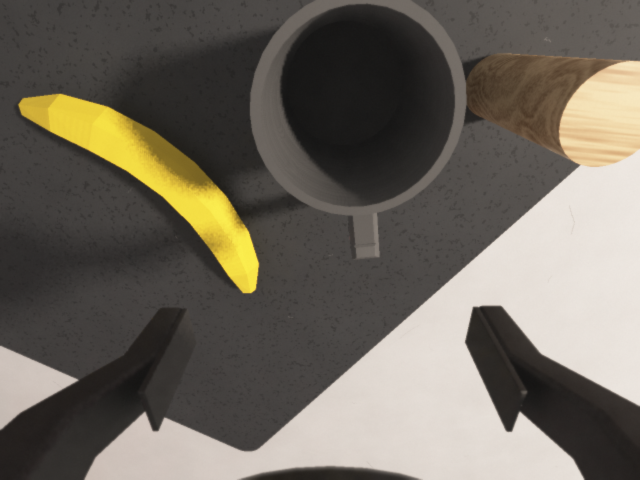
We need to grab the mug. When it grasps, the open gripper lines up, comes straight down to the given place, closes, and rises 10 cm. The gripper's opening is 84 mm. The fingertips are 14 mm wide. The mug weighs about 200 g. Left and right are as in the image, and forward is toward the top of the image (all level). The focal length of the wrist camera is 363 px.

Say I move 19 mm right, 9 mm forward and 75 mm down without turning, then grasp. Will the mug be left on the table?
No
